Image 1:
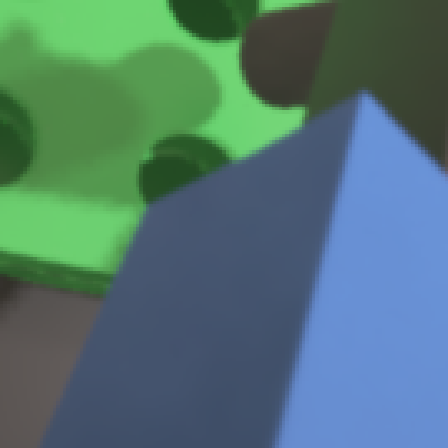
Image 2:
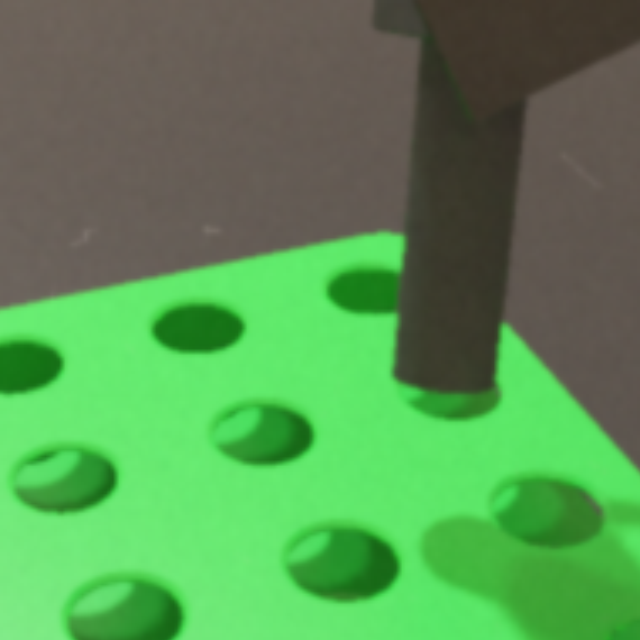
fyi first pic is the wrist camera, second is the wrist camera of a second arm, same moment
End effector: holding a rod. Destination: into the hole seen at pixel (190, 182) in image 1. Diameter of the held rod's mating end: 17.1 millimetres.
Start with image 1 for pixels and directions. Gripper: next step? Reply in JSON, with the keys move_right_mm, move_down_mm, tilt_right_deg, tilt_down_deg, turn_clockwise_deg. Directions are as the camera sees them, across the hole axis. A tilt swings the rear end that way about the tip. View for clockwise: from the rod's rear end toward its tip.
{"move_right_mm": -8.7, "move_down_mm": 17.1, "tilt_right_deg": -17, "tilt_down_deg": -11, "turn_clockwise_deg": 0}
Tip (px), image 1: x=282, y=59
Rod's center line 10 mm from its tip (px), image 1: x=315, y=54
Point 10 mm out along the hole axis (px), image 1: x=202, y=170
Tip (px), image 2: x=443, y=379
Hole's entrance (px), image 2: x=548, y=508
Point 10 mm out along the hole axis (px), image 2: x=554, y=462
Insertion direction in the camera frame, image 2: [0.04, 0.81, 0.58]
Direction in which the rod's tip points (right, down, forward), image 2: [-0.05, 0.96, 0.28]
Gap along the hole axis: 25.9 mm
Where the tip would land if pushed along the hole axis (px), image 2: x=435, y=502
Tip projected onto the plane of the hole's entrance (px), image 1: x=243, y=102
